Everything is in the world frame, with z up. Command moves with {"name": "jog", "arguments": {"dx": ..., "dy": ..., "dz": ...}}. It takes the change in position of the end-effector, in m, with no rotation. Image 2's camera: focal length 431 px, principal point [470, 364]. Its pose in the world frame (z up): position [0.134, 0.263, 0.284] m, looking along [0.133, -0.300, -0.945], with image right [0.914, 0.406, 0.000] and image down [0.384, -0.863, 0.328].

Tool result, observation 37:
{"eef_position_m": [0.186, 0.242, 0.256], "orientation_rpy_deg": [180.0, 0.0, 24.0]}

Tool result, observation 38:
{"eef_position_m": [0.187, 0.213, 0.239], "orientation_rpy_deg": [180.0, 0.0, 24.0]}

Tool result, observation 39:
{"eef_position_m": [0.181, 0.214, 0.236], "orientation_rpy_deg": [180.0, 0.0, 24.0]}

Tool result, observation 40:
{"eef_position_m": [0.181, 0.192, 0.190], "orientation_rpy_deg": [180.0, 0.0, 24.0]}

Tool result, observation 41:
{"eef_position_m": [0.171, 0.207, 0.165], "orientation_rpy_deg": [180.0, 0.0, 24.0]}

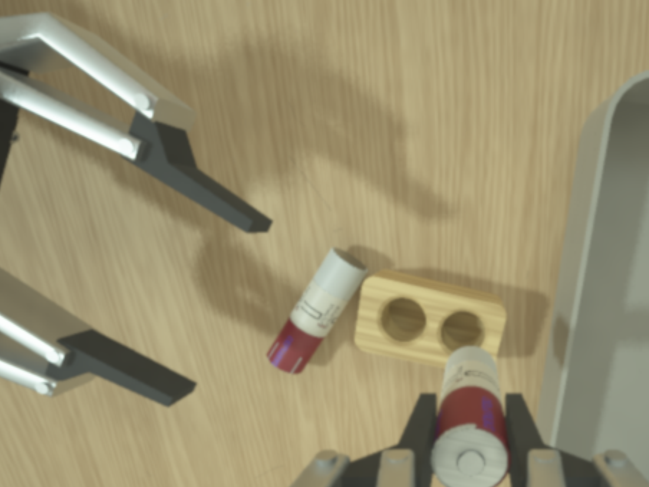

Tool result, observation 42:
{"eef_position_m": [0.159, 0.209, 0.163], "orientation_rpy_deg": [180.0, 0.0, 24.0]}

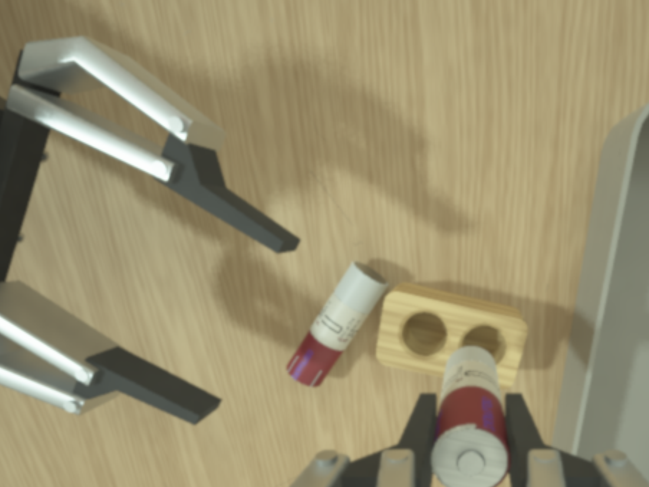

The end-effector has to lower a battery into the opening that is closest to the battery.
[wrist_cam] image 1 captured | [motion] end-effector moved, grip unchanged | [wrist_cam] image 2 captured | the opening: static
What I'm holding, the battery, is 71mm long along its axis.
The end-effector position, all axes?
[0.159, 0.209, 0.163]

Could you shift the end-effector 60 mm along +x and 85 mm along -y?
{"name": "jog", "arguments": {"dx": 0.060, "dy": -0.085, "dz": 0.000}}
